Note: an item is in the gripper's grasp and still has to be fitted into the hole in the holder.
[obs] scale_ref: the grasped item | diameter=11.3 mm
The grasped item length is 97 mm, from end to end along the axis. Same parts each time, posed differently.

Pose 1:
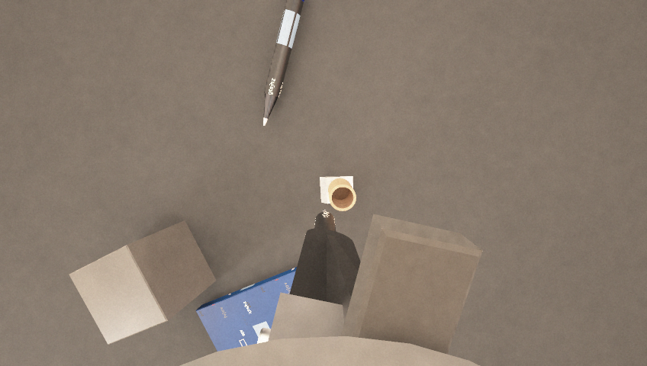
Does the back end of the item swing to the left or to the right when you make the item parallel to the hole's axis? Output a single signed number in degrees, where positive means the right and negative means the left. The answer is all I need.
0
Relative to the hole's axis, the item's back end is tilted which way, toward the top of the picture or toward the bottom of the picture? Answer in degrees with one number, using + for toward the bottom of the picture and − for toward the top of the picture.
1
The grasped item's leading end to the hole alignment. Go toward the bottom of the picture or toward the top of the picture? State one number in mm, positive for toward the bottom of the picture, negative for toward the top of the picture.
-9
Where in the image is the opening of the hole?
(342, 197)

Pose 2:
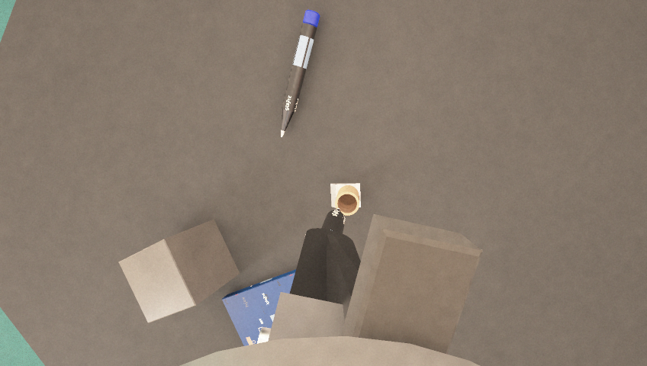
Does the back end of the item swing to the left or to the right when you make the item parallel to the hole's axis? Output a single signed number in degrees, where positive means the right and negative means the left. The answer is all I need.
1
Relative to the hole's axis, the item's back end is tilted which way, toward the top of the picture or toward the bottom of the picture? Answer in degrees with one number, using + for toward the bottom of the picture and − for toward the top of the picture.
2
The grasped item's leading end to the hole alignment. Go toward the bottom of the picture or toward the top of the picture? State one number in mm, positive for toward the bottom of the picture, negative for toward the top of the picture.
1
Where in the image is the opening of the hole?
(347, 203)

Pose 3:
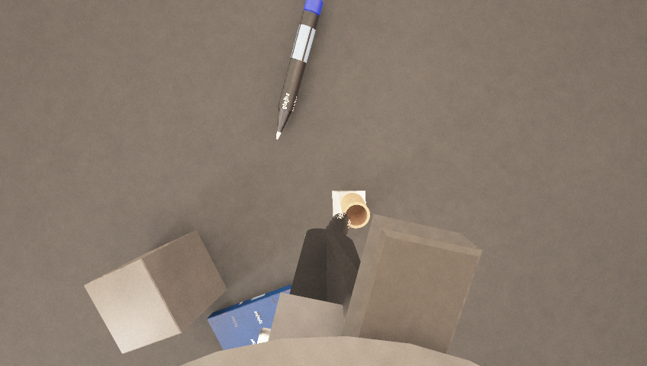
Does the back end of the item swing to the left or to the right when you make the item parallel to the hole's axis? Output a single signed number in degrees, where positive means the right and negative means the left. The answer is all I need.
10
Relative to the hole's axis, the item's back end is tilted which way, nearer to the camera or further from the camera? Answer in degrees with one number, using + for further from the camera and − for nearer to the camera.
-5
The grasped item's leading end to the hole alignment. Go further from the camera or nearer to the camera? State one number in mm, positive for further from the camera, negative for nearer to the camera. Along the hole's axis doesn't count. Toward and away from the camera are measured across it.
4
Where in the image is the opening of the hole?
(356, 215)
